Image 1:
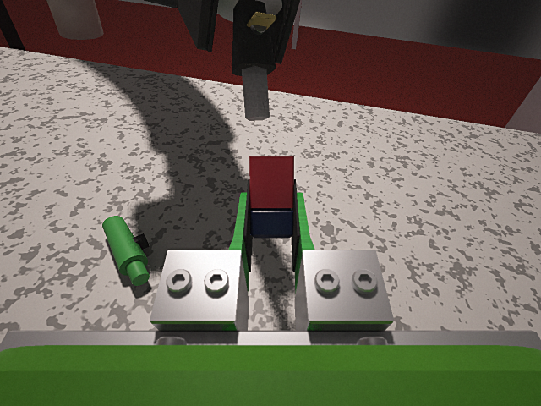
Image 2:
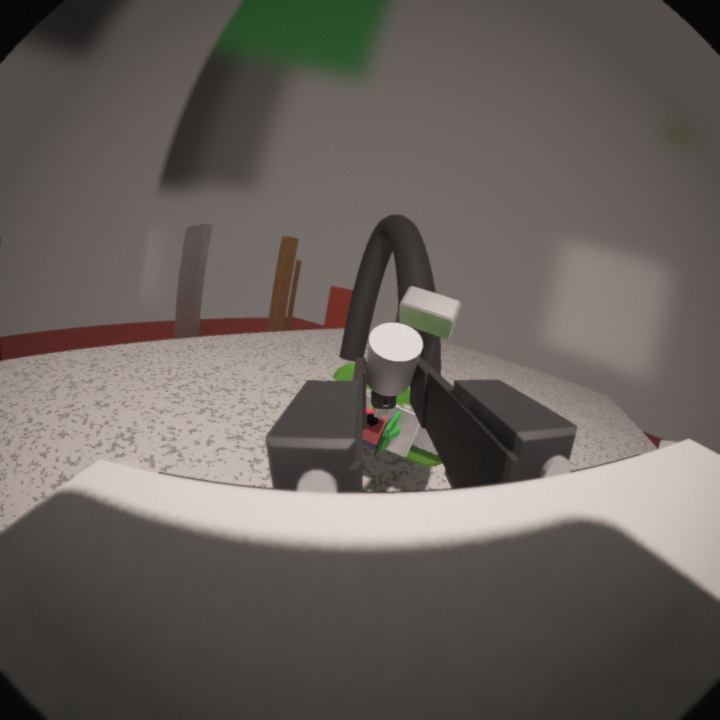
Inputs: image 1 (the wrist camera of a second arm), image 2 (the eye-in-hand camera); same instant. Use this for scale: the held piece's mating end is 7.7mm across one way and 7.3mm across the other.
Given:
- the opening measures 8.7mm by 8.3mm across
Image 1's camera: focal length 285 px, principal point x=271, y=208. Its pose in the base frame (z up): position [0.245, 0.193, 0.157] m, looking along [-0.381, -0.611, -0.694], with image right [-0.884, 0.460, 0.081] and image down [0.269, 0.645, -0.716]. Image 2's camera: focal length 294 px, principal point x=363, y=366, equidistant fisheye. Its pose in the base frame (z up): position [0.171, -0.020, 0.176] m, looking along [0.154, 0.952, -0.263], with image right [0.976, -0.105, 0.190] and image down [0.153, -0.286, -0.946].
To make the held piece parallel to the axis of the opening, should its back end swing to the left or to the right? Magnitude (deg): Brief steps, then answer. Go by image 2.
Tip at x=380, y=412
50 mm back along its center line: x=394, y=350
If it were straight, that would be at x=386, y=347
The difference has a component of 8.1 px to the right
At about 2.57 px/mm, that's 8.1 / 2.57 = 3.2 mm
Its back end leans asin(3.2 / 50) = 4° that way, so its tip points to the left
Answer: Left, 4°

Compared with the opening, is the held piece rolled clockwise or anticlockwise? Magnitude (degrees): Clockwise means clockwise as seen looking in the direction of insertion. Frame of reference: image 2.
Anticlockwise, 26°

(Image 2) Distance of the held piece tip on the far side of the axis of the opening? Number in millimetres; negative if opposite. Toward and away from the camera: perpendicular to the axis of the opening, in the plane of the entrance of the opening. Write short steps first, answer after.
Image 2: tip at x=380, y=412, opening at x=372, y=419
Image 1: tip at x=257, y=118, opening at x=271, y=157
Let g be the gap along the axis, d the offset away from image 2's camera, and s the offset to the right in image 2
s ≈ 4.1 mm
In image 2 it looks 3.9 mm out along the axis: 0.48 g + 0.88 d - 0.02 s = 3.9
In image 1 it looks 12.0 mm out along the axis: 1.0 g + 0.04 d + 0.02 s = 12.0
Solving: g = 12.0 mm, d = -2.0 mm
Answer: -2.0

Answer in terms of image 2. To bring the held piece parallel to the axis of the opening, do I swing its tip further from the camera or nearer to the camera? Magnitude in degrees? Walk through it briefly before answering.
Tip at x=380, y=412
50 mm back along its center line: x=394, y=350
If it were straight, that would be at x=386, y=347
The difference has a component of 2.3 px nearer to the camera
At about 1.88 px/mm, that's 2.3 / 1.88 = 1.2 mm
Its back end leans asin(1.2 / 50) = 1° that way, so its tip points further from the camera
Answer: Nearer, 1°

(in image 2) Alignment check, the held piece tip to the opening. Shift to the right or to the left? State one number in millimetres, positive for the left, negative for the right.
4.1
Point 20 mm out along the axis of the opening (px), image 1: x=271, y=92
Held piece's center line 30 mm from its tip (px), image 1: x=249, y=16
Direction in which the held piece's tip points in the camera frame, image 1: [0.07, 0.99, 0.13]
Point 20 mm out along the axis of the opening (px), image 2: x=373, y=400
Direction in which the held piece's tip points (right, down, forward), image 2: [-0.06, 0.61, 0.79]
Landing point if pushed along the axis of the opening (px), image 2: x=379, y=423
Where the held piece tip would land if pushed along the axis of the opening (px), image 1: x=257, y=157

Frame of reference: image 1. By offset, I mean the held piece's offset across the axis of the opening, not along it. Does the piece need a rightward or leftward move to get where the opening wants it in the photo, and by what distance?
Rightward, 4.6 mm

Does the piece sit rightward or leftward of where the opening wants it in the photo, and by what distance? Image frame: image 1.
Leftward, 4.6 mm

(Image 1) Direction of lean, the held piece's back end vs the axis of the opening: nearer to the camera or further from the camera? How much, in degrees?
0°

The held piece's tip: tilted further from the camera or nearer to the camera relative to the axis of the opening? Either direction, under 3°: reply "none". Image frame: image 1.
none
